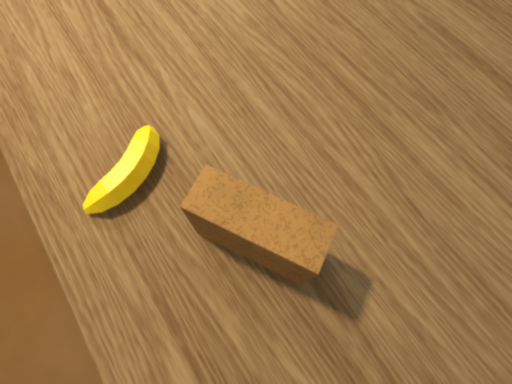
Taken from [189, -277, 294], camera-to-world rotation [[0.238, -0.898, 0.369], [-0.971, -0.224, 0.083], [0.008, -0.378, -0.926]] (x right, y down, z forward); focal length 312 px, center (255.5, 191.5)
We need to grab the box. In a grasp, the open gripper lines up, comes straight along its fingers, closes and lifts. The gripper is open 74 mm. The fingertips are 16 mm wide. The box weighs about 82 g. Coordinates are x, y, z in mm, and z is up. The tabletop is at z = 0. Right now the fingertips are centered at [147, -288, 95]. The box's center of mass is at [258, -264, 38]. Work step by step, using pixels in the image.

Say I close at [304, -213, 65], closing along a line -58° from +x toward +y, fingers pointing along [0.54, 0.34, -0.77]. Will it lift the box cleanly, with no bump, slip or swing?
Open fingertips: [168, 167] and [254, 143]
Their height above the table: 65 mm
Way in: clear.
The fingers overlap it by 22 mm from their tips.
They meet a corner or a slope.
That's too steep for friction to hold.
Answer: No
